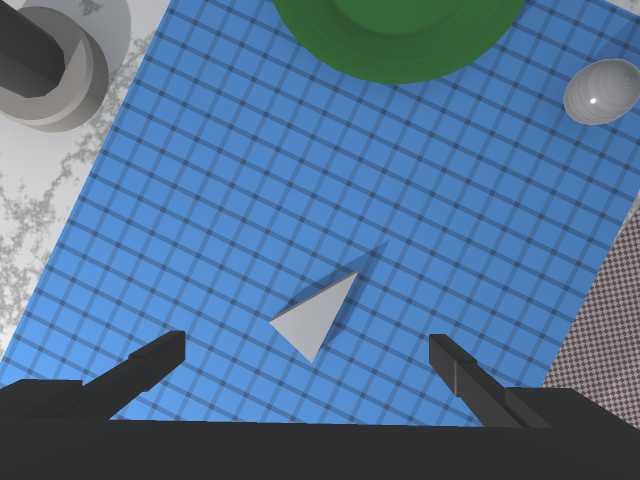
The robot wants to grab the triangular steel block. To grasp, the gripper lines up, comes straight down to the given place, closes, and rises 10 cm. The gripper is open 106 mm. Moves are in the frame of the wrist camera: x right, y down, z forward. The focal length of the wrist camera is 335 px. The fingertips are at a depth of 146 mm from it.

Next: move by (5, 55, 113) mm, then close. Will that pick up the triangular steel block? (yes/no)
no

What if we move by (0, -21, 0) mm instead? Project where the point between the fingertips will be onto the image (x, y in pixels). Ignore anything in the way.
(306, 298)

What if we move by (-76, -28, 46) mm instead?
(178, 272)

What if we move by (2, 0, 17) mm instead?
(312, 336)

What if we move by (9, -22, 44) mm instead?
(324, 283)
